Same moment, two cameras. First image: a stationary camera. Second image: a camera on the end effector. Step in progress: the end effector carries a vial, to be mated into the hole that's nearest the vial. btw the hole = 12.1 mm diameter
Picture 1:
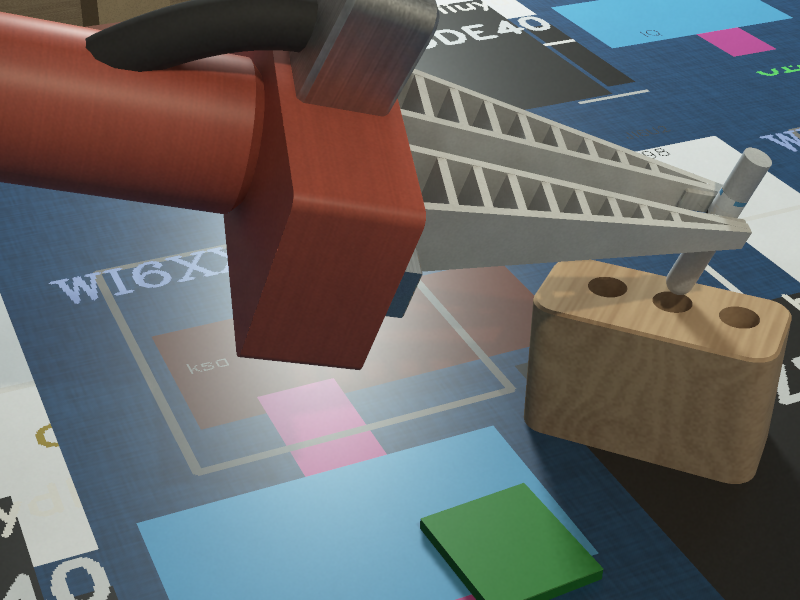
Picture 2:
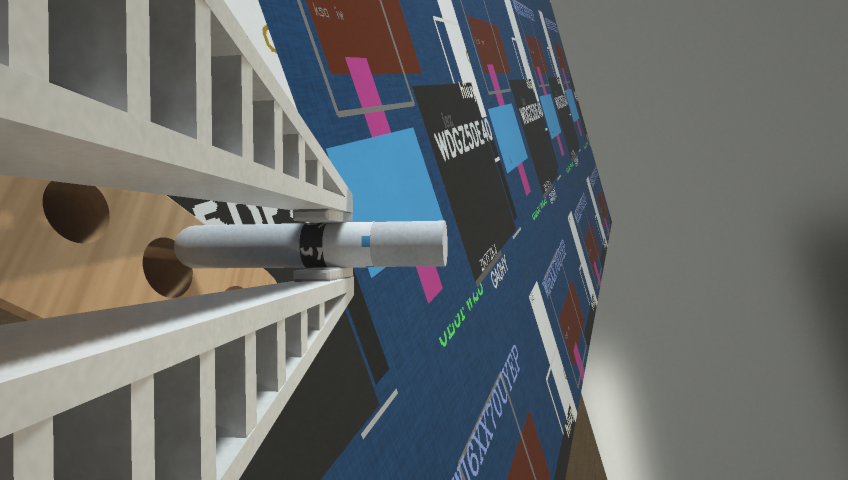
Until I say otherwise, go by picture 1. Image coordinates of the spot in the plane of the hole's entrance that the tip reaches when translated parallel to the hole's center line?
[673, 295]
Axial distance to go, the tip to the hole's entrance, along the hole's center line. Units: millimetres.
1.6 mm
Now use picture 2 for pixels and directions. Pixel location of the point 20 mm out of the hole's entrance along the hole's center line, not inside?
[248, 243]
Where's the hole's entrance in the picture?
[168, 267]
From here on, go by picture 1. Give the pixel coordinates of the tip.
[674, 290]
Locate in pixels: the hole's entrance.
[672, 301]
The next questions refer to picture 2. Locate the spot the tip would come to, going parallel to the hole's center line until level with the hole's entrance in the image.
[171, 249]
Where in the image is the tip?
[177, 247]
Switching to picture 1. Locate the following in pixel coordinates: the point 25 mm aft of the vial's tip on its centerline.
[711, 231]
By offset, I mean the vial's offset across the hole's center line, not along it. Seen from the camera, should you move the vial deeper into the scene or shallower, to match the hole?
Shallower
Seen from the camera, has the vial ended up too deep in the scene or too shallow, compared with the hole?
Too deep
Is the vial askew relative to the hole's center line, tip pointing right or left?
Left
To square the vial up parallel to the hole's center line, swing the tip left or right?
Right
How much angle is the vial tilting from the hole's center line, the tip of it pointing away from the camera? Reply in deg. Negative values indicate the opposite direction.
5
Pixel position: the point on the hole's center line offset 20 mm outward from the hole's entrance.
[680, 245]
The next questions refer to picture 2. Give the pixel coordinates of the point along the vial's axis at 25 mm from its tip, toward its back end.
[299, 245]
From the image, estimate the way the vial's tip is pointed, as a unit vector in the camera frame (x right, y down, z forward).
[-0.99, 0.01, 0.13]
